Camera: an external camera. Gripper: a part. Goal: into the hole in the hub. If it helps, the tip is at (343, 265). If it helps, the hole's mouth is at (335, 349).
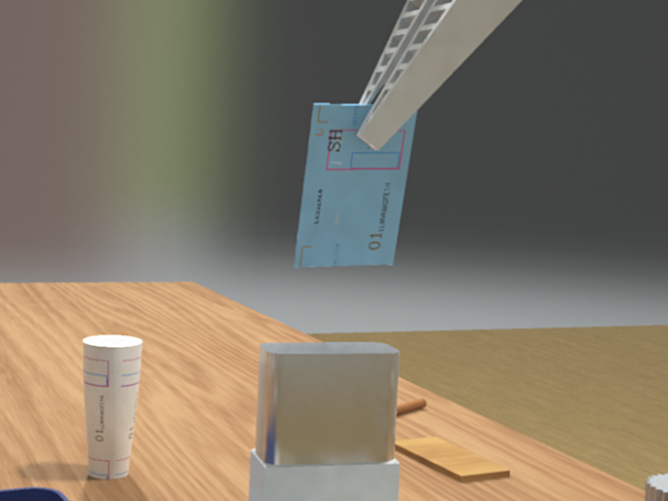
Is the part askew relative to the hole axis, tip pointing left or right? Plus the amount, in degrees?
left, 5°
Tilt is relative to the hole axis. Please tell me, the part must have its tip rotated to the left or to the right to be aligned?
To the right.
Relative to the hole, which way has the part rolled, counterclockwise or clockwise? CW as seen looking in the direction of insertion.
counterclockwise
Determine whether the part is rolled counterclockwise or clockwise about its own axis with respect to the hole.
counterclockwise
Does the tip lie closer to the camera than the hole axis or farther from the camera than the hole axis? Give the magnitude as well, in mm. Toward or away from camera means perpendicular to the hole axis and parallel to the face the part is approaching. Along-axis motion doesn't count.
Hard to tell from this view: probably between 9 mm closer and 3 mm farther. A closer look or another angle would help.
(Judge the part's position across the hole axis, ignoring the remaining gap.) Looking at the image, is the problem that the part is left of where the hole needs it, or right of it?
It's right of it.
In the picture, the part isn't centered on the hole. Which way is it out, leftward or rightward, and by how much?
Rightward, 2 mm
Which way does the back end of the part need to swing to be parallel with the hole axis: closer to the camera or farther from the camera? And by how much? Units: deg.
farther, 18°
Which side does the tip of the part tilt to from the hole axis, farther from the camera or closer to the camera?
farther
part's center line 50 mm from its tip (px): (356, 174)
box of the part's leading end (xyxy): [296, 263, 390, 267]
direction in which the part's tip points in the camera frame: [-0.10, 0.92, 0.37]
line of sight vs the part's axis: 66°
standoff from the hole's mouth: 45 mm
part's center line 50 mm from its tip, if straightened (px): (348, 168)
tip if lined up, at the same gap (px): (339, 264)
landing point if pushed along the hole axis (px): (339, 352)
